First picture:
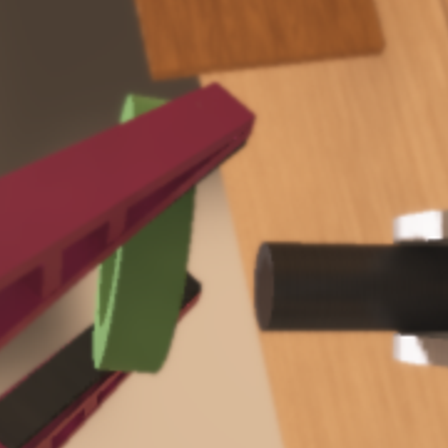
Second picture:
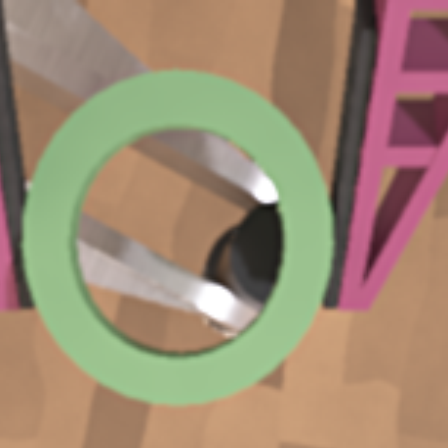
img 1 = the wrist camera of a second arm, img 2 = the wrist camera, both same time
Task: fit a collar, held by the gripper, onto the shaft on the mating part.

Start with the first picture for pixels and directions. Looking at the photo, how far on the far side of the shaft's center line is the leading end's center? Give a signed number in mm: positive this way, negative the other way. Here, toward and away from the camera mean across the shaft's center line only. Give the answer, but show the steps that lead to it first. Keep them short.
Leading end at [171, 239], shaft at [263, 287]
Gap along the axis ≈ 13.5 mm
Pushed straight on, it lands at [282, 242]
Its miss has a component of 18.5 px to the near side
Scale that way ≈ 1.77 px/mm
Offset = 18.5 / 1.77 = 10.5 mm
Final answer: -10.5
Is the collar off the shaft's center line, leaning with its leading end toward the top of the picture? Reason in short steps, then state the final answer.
Leading end at [171, 239]
10 mm back along its center line: [85, 228]
If it were straight, that would be at [85, 238]
The difference has a component of 9.1 px toward the top of the picture
At about 8.62 px/mm, that's 9.1 / 8.62 = 1.1 mm
Its tail end leans asin(1.1 / 10) = 6° that way, so its leading end points toward the bottom of the picture
Final answer: No
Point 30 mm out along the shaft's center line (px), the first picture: [26, 284]
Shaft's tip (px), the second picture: [281, 253]
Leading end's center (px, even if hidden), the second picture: [180, 243]
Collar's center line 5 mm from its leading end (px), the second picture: [177, 244]
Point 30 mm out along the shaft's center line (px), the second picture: [305, 232]
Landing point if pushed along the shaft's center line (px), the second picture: [180, 252]
